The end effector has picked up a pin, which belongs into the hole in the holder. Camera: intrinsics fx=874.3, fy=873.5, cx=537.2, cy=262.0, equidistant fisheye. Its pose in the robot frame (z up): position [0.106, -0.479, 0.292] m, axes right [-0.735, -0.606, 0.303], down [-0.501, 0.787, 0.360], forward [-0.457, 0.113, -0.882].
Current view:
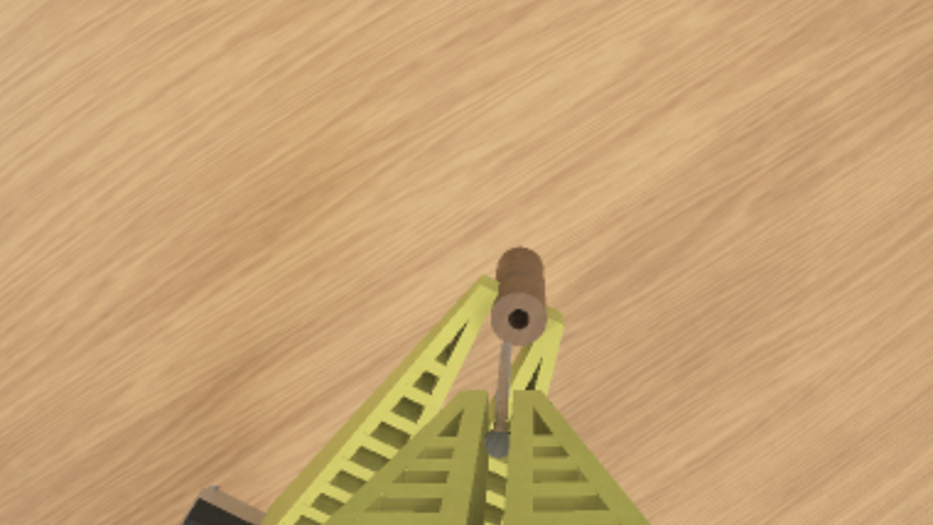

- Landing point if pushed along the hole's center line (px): (509, 301)
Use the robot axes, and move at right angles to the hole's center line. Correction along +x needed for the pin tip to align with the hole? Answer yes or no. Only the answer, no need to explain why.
No
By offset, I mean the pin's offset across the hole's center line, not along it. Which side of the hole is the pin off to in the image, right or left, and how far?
Left, 2.2 mm
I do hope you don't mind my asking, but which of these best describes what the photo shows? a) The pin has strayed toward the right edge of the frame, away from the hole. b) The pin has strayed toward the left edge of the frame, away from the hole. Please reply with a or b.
b
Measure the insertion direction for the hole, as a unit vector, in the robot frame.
[-0.30, -0.09, -0.95]
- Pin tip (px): (506, 340)
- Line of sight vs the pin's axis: 23°
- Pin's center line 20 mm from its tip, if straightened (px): (503, 384)
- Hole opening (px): (518, 319)
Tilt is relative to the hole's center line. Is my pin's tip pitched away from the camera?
No.
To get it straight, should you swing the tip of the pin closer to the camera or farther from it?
farther
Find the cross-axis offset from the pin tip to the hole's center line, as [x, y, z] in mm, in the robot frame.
[-3.8, 1.8, 1.0]
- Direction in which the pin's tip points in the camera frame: [0.00, -0.30, 0.95]
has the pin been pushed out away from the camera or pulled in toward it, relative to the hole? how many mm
pulled in toward the camera, 3.7 mm
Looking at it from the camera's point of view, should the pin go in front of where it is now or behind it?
behind
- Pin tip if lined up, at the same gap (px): (517, 360)
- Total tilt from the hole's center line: 2°
